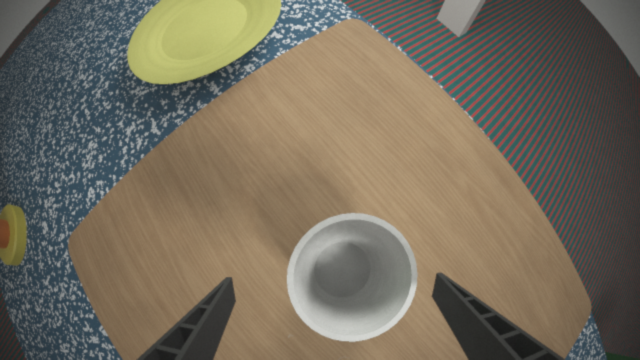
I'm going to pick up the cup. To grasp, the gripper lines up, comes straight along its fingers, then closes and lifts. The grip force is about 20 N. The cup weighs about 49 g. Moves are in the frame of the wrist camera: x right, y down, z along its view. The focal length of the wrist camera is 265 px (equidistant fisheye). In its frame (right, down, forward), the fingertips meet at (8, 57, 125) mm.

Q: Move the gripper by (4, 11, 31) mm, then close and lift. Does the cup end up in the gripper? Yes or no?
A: Yes

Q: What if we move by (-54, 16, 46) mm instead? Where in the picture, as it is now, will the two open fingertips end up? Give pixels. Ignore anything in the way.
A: (187, 278) and (330, 285)

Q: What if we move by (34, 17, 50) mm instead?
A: (304, 286) and (445, 277)

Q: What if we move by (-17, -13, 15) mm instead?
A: (212, 255) and (398, 256)

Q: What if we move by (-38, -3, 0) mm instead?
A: (171, 276) and (365, 285)

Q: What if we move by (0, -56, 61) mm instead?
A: (257, 180) and (403, 180)

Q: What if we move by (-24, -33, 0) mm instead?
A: (188, 226) and (396, 227)

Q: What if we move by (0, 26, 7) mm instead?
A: (241, 324) and (424, 319)
